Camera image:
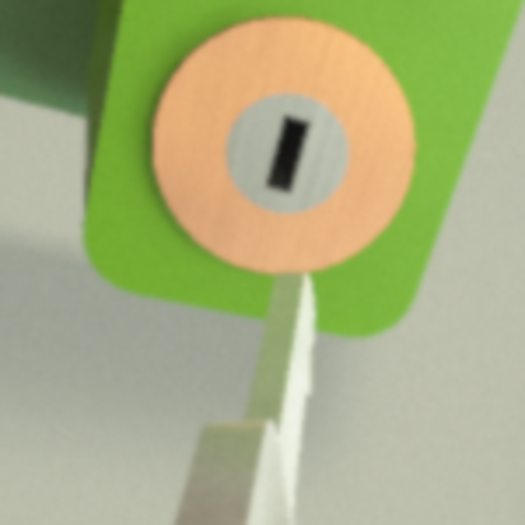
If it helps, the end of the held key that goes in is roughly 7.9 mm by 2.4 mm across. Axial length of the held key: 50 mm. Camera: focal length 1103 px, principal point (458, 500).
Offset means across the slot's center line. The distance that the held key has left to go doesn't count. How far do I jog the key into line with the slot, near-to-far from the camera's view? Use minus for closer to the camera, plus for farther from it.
+3.2 mm

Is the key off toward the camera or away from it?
toward

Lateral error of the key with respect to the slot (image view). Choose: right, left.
Left

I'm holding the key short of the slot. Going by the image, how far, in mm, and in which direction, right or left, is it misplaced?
3.1 mm, left

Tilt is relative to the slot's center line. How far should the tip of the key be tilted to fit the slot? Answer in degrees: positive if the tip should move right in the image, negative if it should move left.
-10.3°

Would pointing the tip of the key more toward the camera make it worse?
No

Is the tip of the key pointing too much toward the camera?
No

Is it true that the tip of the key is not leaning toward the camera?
Yes

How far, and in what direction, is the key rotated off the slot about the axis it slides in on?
20.8 degrees counterclockwise

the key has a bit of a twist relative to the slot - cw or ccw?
ccw

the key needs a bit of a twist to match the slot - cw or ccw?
cw
